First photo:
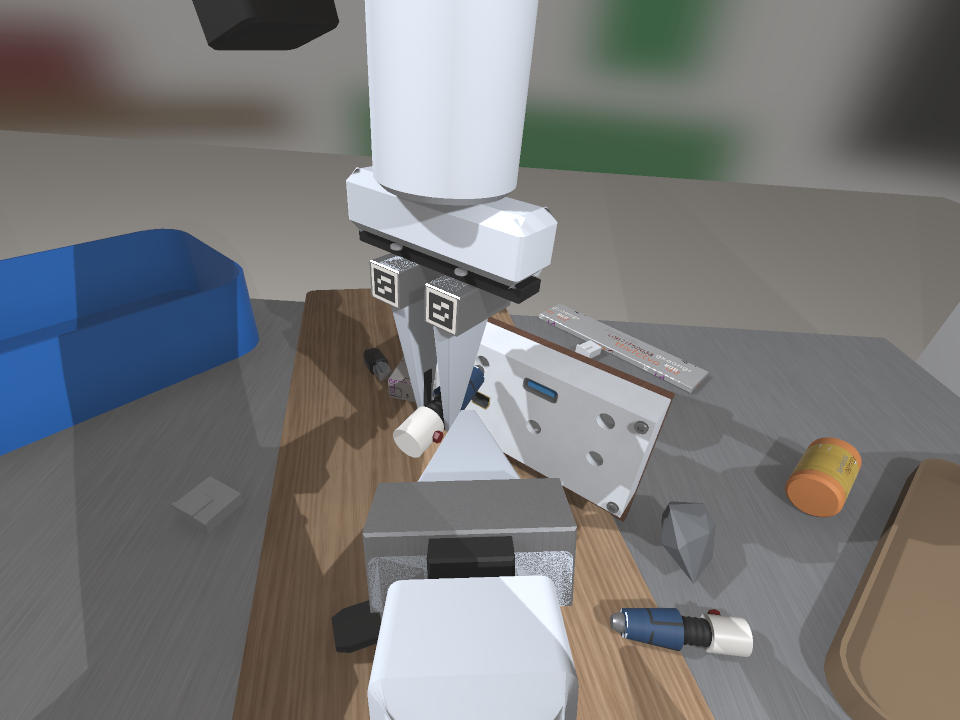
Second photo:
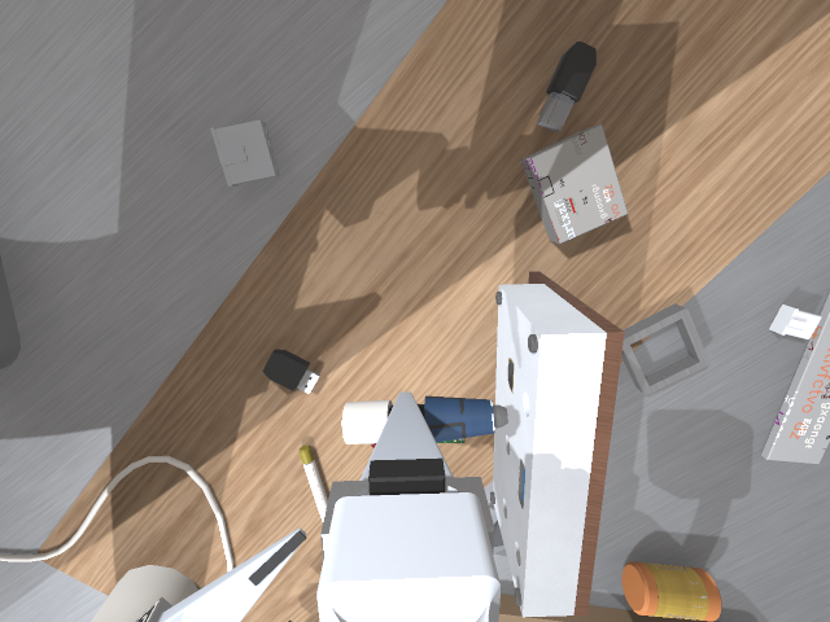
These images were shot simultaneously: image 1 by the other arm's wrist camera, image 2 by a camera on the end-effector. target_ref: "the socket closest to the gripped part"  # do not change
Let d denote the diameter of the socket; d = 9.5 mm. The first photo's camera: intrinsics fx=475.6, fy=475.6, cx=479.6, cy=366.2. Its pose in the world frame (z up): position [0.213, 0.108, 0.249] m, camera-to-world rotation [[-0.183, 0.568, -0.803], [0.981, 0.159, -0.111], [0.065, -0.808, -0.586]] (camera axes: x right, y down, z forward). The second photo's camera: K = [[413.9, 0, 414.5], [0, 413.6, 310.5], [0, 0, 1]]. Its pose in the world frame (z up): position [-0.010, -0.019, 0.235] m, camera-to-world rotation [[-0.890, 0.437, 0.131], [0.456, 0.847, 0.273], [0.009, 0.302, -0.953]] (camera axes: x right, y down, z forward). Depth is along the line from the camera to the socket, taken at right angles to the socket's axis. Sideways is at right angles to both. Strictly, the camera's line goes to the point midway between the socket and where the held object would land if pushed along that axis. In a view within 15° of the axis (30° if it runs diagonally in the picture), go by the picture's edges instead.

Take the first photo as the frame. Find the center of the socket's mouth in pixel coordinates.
[482, 363]
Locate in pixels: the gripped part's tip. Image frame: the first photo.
[479, 369]
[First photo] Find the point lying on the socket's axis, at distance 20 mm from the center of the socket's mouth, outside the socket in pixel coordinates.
[461, 379]
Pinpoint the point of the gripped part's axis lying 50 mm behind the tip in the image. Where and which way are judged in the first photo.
[426, 423]
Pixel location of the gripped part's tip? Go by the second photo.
[507, 415]
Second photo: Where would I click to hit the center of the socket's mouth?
[526, 404]
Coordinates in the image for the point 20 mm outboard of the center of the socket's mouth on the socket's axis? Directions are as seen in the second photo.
[476, 405]
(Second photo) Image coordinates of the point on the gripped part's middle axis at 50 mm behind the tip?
[384, 421]
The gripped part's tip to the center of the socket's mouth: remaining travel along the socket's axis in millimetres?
8.1 mm
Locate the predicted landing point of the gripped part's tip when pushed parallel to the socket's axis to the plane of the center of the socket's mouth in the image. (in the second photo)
[527, 415]
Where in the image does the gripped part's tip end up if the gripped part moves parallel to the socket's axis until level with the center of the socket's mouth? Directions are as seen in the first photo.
[488, 363]
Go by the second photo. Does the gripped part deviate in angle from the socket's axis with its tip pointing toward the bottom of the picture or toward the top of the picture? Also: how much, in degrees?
Up, 1°
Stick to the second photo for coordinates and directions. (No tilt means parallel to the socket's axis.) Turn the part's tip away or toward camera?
away
